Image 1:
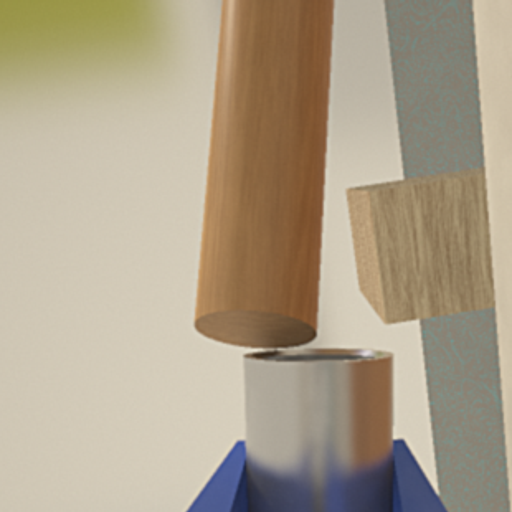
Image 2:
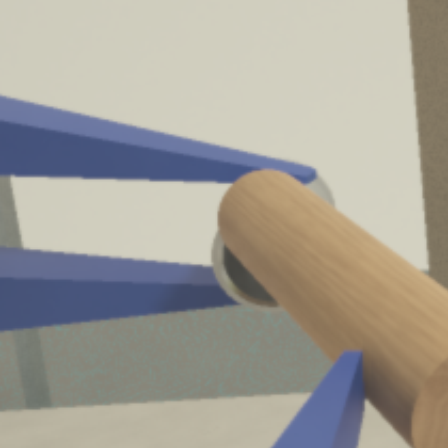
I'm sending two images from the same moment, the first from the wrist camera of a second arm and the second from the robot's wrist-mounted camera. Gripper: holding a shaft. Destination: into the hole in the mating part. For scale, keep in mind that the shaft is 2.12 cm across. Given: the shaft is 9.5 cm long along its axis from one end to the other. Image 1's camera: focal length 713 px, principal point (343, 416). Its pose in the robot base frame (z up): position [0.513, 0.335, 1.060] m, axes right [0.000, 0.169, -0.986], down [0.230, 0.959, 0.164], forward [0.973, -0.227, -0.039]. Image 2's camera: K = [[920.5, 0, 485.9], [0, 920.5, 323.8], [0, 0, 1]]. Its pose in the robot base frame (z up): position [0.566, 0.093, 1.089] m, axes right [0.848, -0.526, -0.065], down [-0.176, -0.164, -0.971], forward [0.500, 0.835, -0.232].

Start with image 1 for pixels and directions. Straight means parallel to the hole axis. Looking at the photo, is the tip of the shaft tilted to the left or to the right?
To the left.

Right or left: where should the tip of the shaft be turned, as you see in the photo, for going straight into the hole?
right

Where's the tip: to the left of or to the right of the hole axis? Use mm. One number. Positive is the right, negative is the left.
-10.8

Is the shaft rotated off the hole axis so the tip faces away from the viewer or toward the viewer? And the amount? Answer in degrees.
21° toward

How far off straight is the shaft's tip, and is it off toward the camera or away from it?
21°, toward the camera
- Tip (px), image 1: (256, 331)
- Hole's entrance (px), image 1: (318, 354)
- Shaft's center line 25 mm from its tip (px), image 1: (265, 198)
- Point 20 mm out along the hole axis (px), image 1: (317, 236)
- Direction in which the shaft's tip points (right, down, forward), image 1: [-0.04, 0.98, -0.20]
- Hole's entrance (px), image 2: (270, 258)
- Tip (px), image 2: (265, 217)
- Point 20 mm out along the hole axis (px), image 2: (264, 287)
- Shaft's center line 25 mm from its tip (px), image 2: (305, 252)
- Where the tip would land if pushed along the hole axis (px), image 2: (267, 212)
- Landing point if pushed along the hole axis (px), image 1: (256, 354)

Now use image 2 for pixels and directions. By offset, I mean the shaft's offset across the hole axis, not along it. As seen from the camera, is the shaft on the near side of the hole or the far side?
near

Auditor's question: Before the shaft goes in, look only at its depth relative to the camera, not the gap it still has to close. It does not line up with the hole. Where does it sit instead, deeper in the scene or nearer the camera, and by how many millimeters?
Nearer the camera, 10.3 mm
